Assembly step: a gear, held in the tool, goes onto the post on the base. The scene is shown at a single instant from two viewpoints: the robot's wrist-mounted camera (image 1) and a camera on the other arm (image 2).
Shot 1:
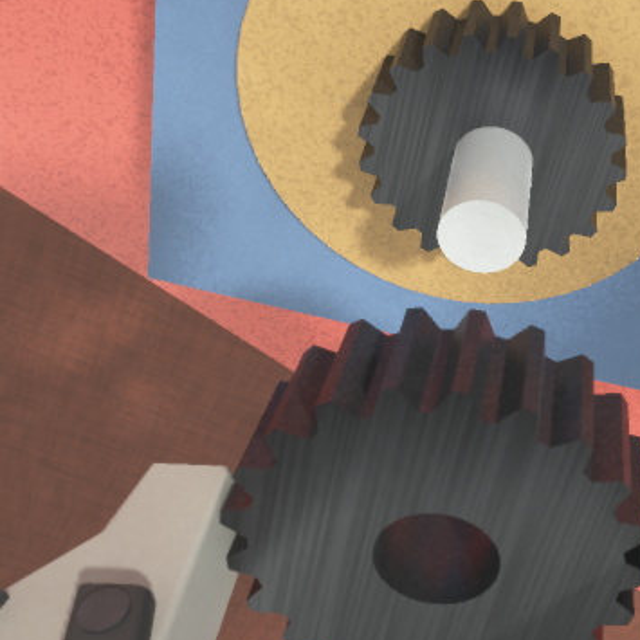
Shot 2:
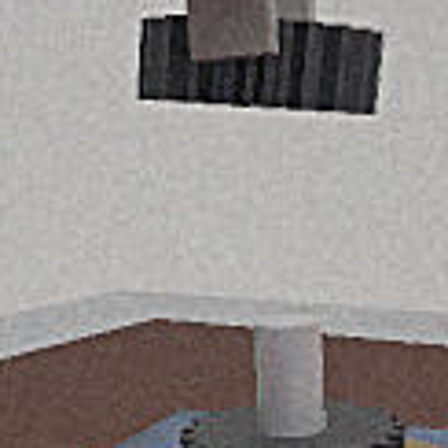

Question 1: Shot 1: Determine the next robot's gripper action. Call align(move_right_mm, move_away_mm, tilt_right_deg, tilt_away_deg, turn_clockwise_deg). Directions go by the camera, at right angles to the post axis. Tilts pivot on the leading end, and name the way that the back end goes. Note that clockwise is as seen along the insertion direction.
align(-1.0, -4.5, 2, 7, 0)
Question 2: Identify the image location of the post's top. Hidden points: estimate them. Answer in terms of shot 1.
(481,237)
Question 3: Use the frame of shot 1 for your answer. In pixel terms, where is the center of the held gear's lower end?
(454,468)
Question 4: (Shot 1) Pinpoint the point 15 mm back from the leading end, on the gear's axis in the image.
(436,560)
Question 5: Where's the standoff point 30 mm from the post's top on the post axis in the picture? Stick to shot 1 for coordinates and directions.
(461,368)
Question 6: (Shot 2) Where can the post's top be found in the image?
(287,320)
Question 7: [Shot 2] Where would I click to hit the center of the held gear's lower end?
(255,107)
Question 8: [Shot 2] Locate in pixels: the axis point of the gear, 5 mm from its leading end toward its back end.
(257,81)
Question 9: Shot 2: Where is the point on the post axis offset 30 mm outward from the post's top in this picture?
(281,173)
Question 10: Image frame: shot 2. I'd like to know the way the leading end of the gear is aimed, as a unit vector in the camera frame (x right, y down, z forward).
[-0.06, 0.97, 0.24]
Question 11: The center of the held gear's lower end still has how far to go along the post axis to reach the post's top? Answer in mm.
43.1 mm
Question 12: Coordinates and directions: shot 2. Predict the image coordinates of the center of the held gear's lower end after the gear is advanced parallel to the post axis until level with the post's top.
(265,321)
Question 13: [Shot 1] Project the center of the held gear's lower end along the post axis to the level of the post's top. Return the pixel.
(484,261)
